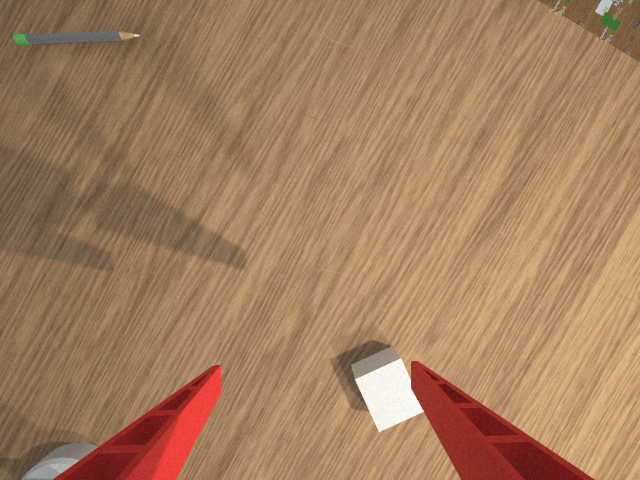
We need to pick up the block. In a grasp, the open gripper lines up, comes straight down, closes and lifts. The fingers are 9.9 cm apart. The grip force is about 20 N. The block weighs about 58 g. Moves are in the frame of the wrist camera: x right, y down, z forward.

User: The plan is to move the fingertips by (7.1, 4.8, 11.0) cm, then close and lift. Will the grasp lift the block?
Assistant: Yes.

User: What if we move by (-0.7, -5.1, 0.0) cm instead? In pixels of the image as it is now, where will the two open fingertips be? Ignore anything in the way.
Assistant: (206, 280) and (396, 277)

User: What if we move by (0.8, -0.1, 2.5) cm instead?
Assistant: (249, 355) and (410, 352)

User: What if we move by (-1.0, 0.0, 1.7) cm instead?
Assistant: (215, 363) and (384, 359)
